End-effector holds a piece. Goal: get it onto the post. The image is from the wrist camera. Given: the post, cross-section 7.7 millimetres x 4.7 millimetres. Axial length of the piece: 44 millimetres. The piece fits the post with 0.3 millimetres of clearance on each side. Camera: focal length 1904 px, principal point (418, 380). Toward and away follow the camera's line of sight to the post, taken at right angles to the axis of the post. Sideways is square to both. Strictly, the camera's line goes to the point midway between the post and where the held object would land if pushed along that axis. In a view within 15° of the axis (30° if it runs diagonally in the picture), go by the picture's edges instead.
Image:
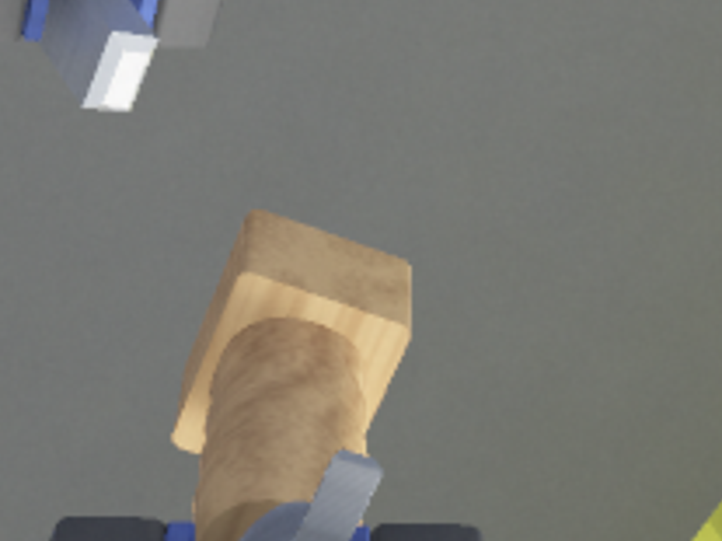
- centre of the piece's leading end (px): (295, 317)
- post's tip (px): (125, 79)
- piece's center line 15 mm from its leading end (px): (286, 425)
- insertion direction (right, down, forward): [-0.49, -0.63, 0.60]
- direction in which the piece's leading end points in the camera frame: [-0.01, -0.55, 0.84]
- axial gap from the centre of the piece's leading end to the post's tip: 31 mm
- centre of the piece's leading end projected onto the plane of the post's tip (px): (140, 105)

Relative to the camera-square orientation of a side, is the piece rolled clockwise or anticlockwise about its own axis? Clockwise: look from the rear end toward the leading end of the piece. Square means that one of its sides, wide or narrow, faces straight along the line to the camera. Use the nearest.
clockwise

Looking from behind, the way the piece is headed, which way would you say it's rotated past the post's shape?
Counterclockwise.

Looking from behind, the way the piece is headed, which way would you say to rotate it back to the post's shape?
Clockwise.

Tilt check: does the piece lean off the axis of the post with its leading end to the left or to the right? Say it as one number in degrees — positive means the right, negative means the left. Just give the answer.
20

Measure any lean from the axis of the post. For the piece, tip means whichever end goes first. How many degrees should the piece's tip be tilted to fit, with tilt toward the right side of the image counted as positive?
-20°

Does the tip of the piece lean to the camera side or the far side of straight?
It leans to the far side, by 25°.

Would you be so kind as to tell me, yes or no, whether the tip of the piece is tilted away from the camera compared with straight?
Yes

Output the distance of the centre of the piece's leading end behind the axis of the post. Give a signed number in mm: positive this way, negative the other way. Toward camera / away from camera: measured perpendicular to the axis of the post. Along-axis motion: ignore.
3

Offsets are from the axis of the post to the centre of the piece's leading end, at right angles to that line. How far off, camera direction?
3 mm too far from the camera.
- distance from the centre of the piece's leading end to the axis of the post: 3 mm
